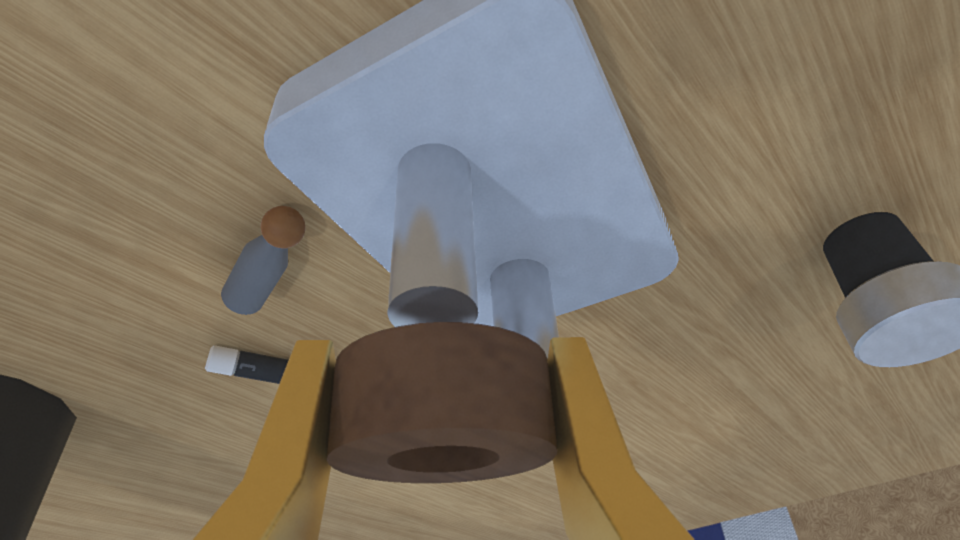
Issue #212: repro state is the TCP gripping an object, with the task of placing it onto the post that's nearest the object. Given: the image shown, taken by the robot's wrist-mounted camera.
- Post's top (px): (433, 313)
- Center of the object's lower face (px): (442, 366)
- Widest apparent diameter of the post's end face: 90 px
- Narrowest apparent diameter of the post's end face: 52 px
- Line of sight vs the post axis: 55°
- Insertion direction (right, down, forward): [-0.04, -0.77, 0.64]
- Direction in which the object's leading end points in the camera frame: [-0.04, -0.86, 0.51]
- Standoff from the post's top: 13.3 mm
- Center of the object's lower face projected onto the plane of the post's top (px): (442, 313)
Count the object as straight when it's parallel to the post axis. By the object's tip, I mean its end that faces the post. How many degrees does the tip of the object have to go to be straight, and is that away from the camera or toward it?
9°, away from the camera
